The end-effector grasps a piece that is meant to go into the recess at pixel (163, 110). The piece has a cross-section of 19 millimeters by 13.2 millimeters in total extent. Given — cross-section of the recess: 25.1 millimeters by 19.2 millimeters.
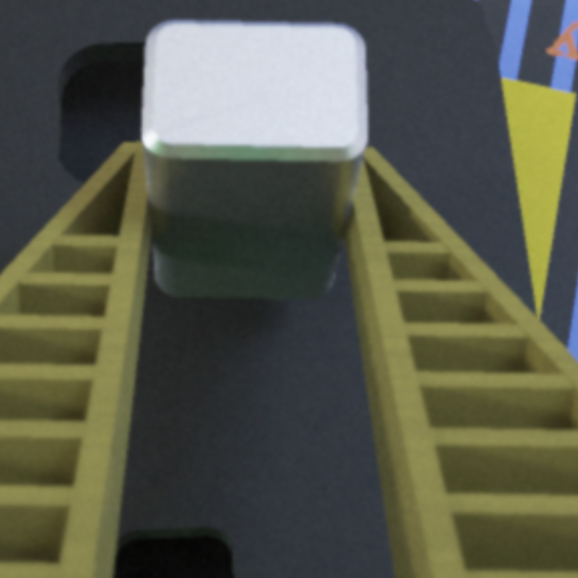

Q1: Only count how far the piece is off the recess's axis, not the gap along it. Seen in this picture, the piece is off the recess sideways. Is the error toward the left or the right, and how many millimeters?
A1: Toward the right, 8.9 mm
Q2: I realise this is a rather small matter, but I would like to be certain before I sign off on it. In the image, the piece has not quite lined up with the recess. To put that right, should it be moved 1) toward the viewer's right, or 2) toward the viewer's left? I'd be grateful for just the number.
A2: 2
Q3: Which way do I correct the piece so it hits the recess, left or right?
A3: left
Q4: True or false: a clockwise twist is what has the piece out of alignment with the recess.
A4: True
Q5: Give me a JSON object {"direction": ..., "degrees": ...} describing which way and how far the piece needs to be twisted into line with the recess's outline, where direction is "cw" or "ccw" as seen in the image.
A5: {"direction": "ccw", "degrees": 3}
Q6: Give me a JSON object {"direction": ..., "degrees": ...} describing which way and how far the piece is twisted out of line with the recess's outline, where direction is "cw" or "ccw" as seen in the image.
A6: {"direction": "cw", "degrees": 3}
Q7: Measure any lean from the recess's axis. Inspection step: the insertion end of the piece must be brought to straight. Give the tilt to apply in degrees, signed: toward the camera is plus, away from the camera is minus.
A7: 2°
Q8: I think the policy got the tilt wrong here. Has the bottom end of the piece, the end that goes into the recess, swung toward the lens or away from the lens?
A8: away
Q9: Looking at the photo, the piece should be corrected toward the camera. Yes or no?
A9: No
